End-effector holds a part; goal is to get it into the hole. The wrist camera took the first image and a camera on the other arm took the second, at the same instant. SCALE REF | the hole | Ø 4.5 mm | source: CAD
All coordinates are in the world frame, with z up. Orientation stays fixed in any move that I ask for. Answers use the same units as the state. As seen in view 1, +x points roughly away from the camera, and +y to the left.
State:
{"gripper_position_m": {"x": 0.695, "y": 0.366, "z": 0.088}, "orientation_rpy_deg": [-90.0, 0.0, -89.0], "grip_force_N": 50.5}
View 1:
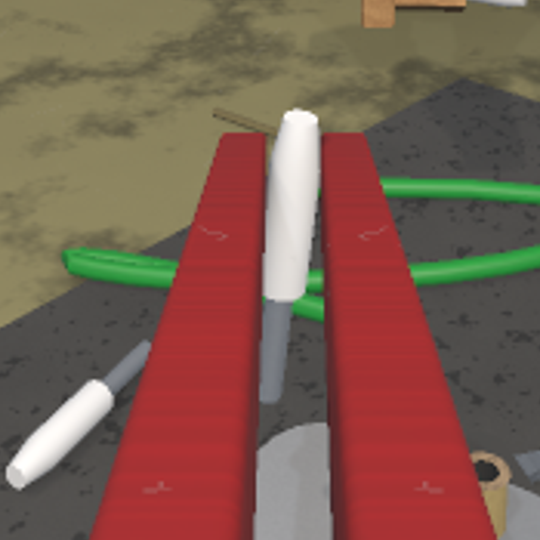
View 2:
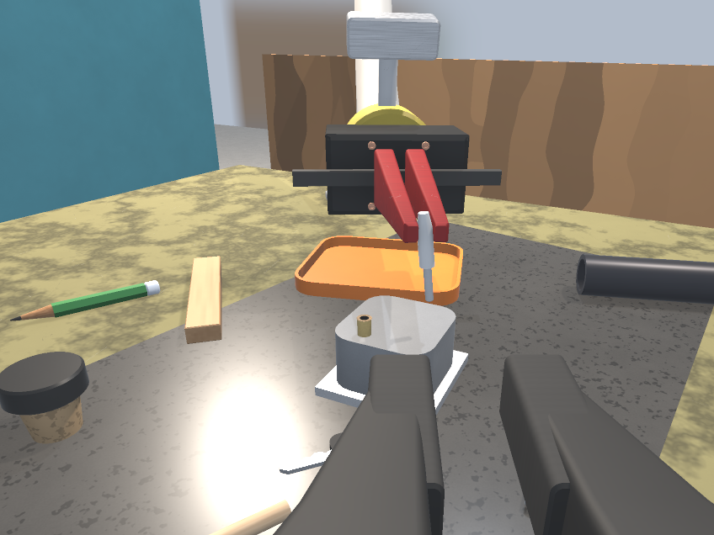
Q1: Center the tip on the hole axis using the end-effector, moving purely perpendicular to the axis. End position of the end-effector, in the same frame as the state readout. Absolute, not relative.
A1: {"x": 0.693, "y": 0.335, "z": 0.088}
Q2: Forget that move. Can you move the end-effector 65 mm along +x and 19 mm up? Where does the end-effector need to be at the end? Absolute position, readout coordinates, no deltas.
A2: {"x": 0.760, "y": 0.366, "z": 0.107}
